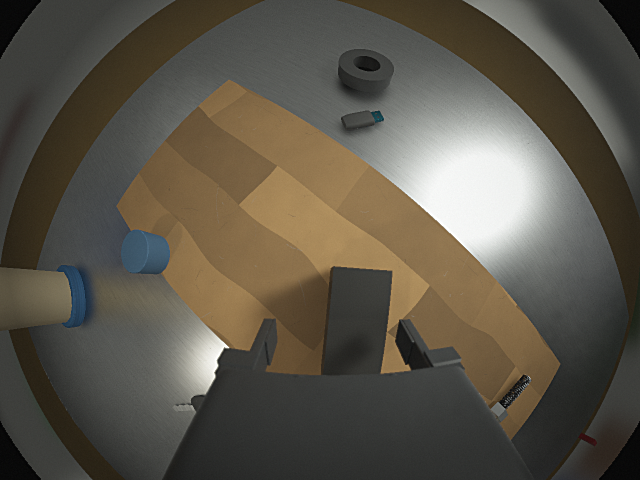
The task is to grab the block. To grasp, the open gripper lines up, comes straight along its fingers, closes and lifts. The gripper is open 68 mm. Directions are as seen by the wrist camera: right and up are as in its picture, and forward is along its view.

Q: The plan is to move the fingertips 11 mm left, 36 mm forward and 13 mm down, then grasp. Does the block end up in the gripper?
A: No.

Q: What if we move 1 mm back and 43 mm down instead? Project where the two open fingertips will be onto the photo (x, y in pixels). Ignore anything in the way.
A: (281, 390) and (389, 389)

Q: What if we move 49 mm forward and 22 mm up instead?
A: (287, 277) and (378, 279)

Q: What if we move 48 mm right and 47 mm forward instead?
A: (352, 306) and (433, 303)

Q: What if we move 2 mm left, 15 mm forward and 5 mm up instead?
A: (278, 313) and (387, 314)

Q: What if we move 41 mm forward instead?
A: (287, 308) and (379, 310)

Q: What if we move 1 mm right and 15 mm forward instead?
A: (283, 321) and (391, 321)

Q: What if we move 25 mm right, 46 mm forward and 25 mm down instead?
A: (321, 337) and (406, 335)

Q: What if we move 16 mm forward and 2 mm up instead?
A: (281, 317) and (389, 318)
